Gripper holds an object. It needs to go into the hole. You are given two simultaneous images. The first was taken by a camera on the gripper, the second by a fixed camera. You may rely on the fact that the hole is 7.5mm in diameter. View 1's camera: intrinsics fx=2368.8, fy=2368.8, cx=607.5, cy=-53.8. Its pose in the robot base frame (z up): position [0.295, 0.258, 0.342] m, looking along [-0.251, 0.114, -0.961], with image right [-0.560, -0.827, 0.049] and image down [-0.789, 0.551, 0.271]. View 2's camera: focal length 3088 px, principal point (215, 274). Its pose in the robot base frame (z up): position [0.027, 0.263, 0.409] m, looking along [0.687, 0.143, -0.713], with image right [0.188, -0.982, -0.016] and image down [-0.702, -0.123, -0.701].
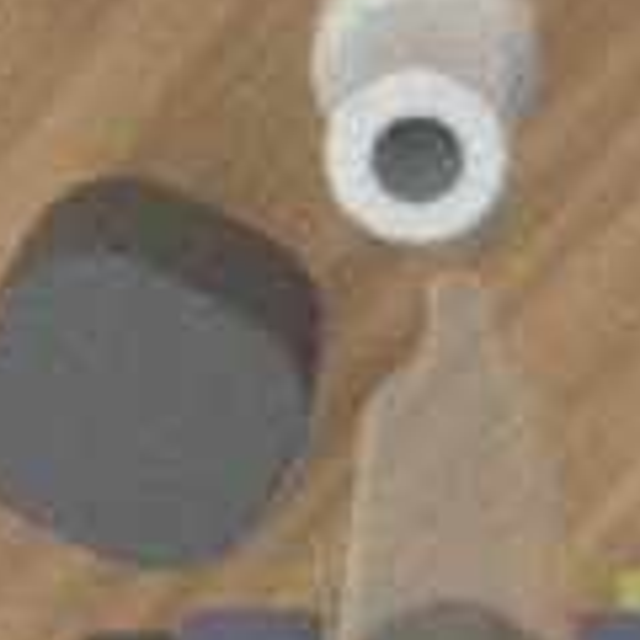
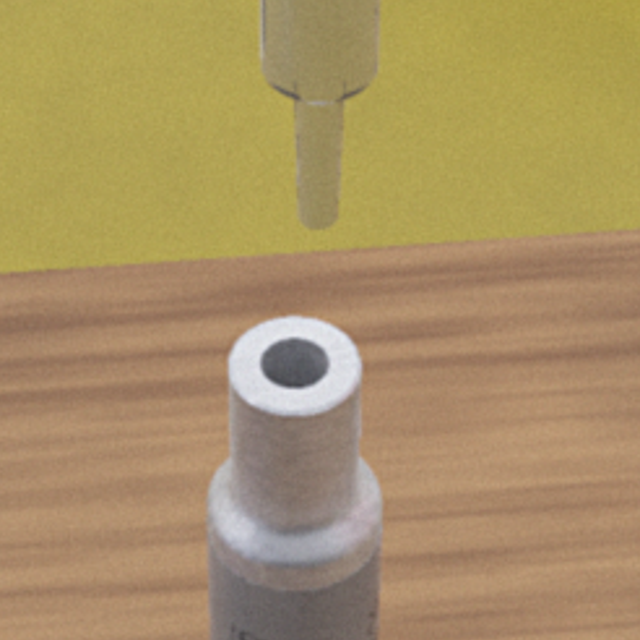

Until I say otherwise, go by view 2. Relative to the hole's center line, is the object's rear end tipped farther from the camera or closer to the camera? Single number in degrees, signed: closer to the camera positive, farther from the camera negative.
0.0
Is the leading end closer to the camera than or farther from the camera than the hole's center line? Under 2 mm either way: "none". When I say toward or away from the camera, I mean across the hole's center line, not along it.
Closer
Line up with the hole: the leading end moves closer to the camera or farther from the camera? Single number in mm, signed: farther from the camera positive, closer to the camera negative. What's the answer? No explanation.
2.7
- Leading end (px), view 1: (460, 294)
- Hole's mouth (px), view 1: (417, 159)
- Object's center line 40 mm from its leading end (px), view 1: (451, 620)
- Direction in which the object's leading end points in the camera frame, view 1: [-0.05, -0.27, 0.96]
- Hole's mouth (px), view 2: (294, 363)
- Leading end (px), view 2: (318, 216)
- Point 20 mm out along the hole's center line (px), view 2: (295, 227)
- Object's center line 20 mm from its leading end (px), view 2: (319, 63)
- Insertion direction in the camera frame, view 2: [0.02, 0.70, 0.71]
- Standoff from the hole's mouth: 24.2 mm
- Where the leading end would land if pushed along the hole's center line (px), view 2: (316, 382)
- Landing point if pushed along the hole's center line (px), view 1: (463, 164)
